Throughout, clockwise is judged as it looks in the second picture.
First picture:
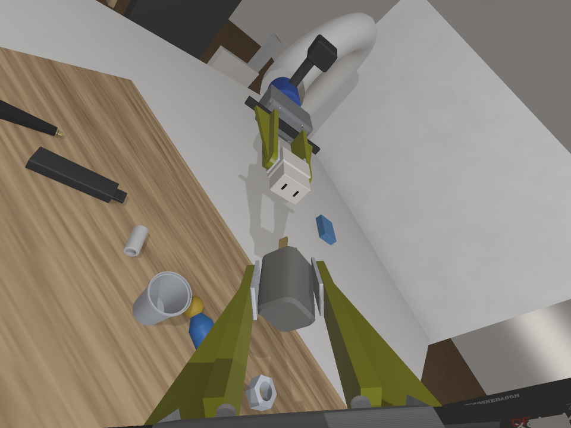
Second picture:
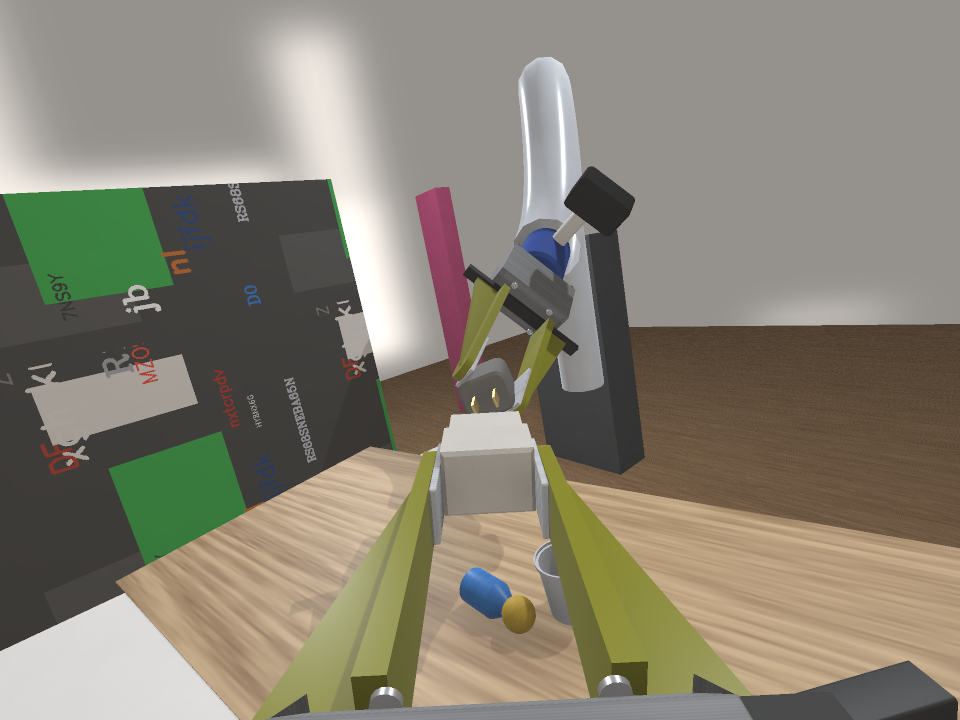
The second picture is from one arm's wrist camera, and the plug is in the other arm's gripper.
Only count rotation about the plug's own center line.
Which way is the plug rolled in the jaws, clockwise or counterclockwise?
Clockwise
